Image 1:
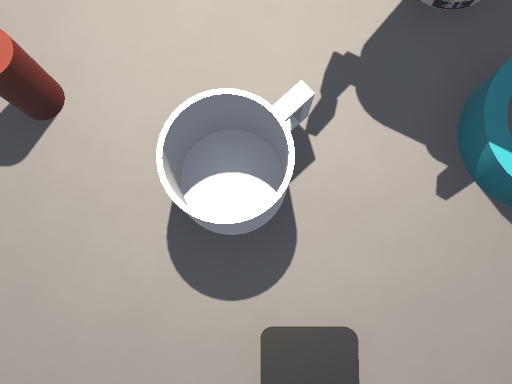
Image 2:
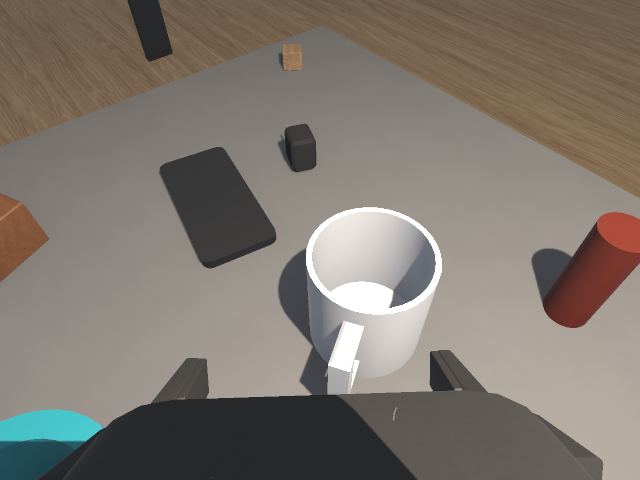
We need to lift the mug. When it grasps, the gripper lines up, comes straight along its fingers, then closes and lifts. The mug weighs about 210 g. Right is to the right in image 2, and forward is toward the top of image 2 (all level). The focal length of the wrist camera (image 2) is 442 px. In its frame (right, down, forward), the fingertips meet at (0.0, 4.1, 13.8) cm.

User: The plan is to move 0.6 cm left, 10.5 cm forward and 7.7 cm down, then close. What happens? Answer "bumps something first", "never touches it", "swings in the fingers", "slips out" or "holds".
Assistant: holds

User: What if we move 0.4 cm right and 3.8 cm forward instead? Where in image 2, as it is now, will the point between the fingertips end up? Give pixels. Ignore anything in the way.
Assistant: (330, 272)

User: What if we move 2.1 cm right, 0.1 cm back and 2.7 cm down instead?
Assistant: (379, 404)
